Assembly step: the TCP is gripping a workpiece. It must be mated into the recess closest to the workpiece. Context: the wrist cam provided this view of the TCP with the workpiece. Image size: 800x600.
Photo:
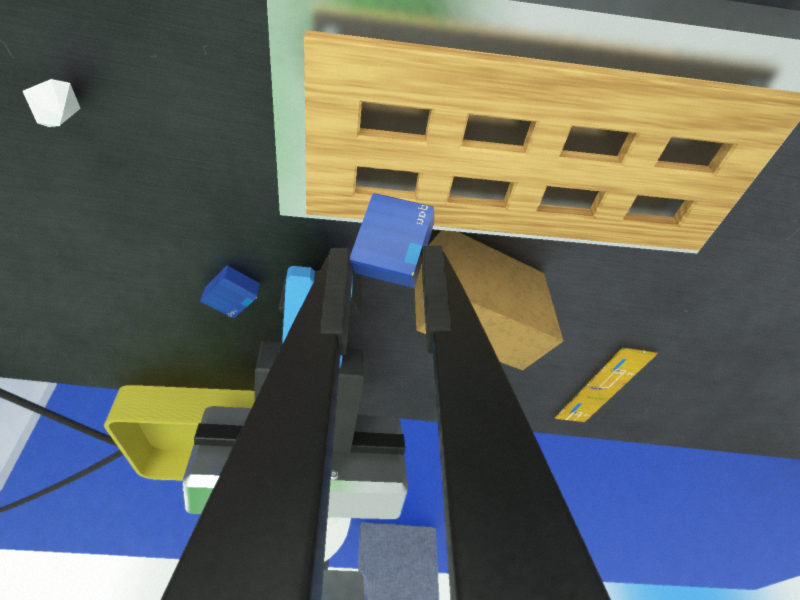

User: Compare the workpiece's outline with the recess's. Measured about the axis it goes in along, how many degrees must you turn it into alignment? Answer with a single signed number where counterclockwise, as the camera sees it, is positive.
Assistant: -8 degrees
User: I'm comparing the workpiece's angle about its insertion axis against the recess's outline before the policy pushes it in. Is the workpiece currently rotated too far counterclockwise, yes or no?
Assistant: Yes.
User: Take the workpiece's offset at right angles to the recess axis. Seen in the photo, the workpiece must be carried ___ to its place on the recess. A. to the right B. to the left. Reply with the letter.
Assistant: B
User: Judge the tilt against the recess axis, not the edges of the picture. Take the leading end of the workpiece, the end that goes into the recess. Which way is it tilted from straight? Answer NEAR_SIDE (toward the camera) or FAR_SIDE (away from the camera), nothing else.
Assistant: NEAR_SIDE
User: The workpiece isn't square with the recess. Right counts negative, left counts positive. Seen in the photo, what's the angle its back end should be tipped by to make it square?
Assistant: -17°
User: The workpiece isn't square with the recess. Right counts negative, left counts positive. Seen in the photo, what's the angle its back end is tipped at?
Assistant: 17°
